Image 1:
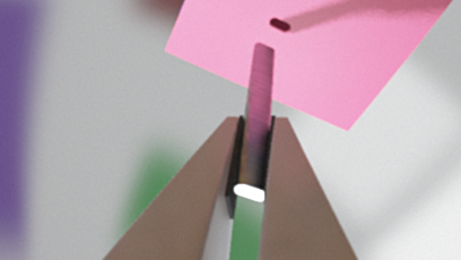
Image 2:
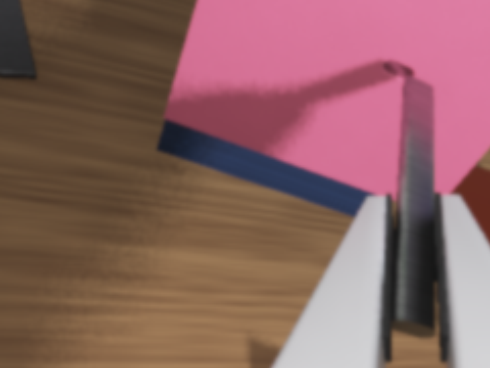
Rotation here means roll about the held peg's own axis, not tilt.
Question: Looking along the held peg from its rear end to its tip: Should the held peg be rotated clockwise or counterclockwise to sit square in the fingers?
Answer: Counterclockwise
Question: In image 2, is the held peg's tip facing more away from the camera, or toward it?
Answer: Away
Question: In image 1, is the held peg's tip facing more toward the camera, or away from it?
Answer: Away
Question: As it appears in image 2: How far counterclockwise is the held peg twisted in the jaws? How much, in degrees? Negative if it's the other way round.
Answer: -29
